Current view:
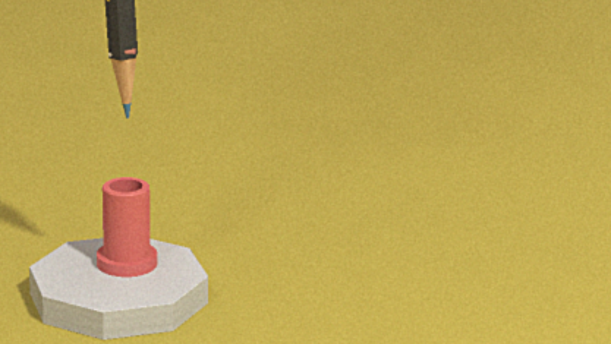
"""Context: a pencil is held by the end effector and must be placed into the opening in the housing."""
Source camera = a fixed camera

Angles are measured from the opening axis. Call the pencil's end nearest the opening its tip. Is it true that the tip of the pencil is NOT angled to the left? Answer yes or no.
yes
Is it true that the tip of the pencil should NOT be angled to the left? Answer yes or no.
no
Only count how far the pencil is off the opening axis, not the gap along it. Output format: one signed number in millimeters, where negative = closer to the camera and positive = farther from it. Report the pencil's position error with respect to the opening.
-1.9
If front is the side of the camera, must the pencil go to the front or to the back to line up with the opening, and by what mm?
To the back, 1.9 mm.
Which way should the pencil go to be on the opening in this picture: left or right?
left
